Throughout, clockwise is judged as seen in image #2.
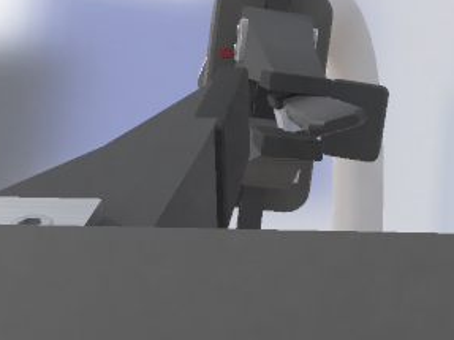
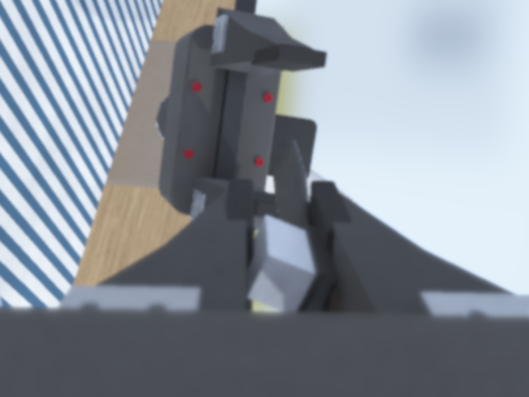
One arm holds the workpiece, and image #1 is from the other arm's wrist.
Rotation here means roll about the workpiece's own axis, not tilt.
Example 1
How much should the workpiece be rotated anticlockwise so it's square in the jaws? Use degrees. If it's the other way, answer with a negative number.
23
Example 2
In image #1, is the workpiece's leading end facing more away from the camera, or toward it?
Toward
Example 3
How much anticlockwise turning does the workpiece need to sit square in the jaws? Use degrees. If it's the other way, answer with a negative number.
23
